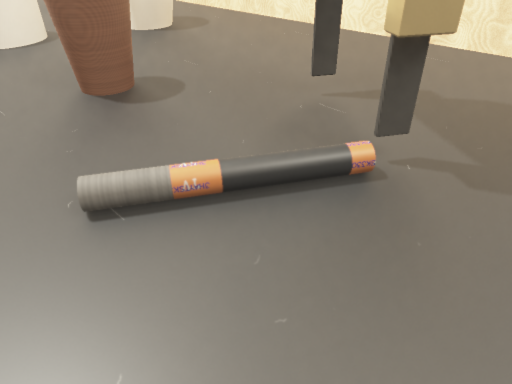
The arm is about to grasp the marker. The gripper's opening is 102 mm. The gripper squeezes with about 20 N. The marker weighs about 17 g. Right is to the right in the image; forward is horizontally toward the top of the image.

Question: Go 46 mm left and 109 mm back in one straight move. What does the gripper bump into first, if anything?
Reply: The marker
